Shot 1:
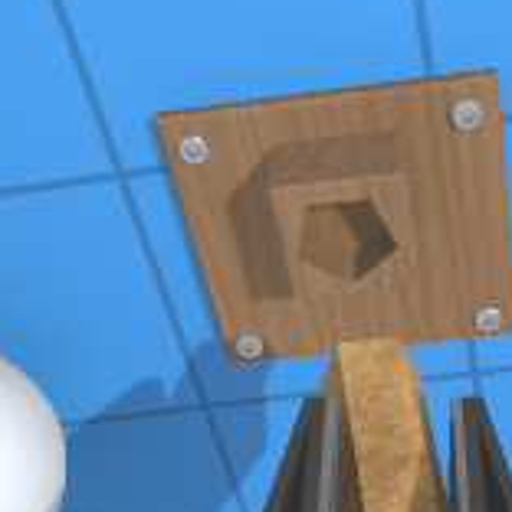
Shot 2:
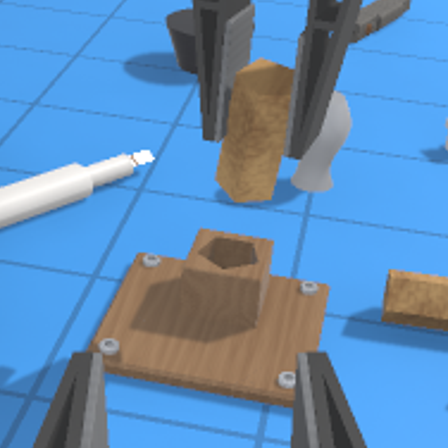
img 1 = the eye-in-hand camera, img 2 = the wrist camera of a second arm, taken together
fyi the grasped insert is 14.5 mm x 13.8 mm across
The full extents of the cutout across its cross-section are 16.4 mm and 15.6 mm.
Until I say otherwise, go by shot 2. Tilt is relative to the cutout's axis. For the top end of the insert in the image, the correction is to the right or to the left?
left
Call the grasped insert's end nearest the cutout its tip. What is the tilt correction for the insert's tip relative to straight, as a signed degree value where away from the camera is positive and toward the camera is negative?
-13°
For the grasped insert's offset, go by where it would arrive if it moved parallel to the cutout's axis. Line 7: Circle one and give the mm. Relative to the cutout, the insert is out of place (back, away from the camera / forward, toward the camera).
Forward, toward the camera, 7.0 mm
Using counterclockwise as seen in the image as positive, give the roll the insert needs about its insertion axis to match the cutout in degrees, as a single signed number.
8
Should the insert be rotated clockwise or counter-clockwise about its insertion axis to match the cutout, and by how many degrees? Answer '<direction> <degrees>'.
counter-clockwise 8
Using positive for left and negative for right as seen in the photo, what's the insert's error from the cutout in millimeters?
-2.3 mm
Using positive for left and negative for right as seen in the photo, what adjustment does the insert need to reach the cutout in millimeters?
+2.3 mm
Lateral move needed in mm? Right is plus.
-2.3 mm
